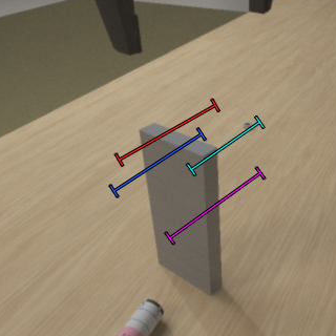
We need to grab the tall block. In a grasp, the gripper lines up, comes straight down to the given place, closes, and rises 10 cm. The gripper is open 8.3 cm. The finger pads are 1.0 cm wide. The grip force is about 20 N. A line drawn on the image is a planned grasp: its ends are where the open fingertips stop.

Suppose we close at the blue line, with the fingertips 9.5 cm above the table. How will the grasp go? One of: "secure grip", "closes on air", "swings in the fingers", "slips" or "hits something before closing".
secure grip
